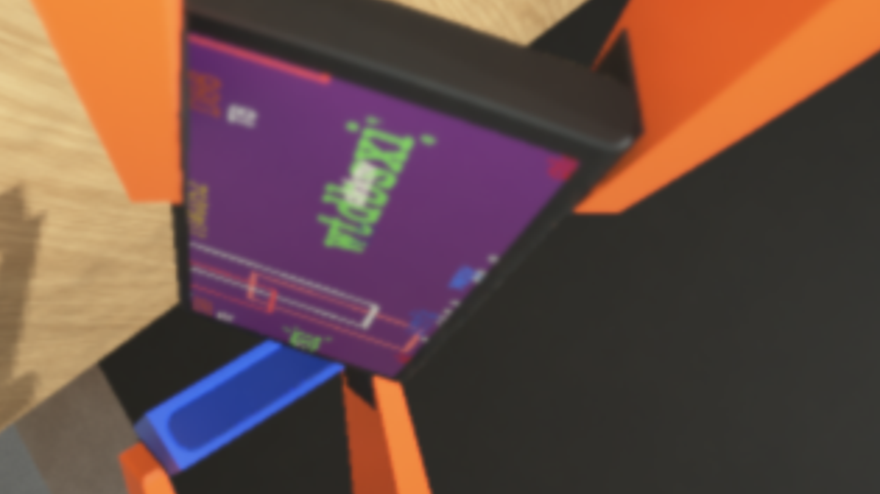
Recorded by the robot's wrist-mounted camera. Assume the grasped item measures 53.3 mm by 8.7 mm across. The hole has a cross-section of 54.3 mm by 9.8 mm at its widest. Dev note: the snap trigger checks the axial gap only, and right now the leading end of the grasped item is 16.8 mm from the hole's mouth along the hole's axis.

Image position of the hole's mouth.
(272, 375)

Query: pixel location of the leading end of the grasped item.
(296, 330)

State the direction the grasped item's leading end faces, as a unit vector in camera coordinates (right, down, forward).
[0.00, 0.32, 0.95]

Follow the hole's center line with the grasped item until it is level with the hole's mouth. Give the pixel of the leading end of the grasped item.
(277, 346)

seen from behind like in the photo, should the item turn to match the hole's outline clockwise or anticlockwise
anticlockwise

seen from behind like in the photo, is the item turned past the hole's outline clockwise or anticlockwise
clockwise

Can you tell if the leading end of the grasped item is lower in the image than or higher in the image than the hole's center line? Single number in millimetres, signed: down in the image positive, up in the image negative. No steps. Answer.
-7

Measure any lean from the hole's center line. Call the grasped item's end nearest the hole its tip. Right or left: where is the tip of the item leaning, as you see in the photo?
right

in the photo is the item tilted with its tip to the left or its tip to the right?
right

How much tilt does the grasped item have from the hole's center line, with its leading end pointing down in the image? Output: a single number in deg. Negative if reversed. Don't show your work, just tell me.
1

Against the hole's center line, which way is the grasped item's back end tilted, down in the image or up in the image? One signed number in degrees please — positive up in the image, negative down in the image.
1

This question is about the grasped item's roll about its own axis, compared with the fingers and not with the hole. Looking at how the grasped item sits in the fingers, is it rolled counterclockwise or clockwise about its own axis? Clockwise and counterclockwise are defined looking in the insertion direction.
Clockwise
